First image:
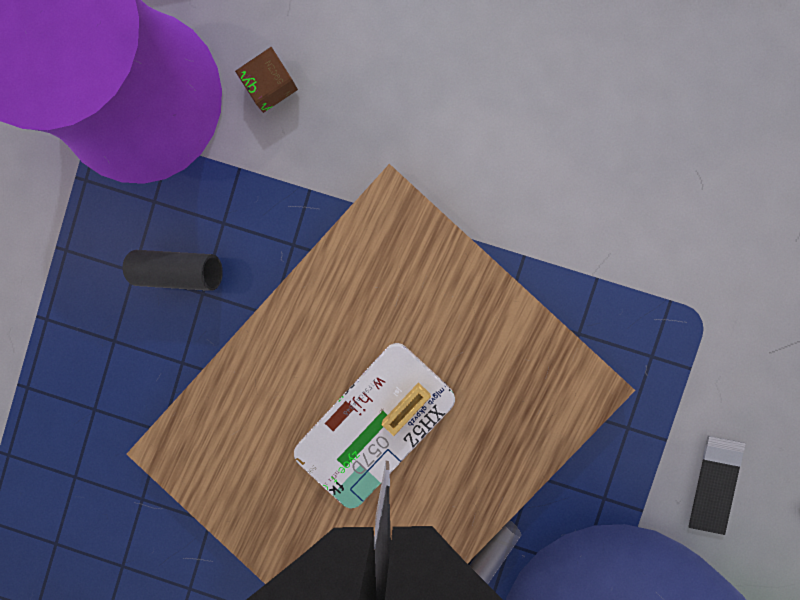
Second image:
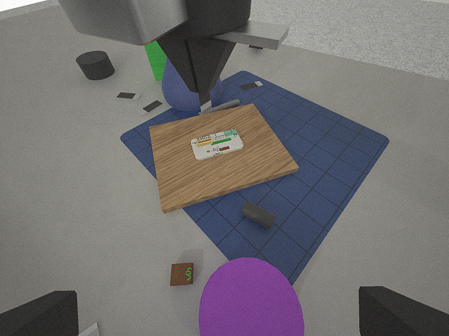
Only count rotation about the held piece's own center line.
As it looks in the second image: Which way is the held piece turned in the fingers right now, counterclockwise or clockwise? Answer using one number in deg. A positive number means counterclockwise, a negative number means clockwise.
-12
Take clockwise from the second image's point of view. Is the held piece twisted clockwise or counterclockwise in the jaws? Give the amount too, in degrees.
clockwise, 12 degrees
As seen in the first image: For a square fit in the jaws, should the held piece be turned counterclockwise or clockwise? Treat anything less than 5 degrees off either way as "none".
counterclockwise
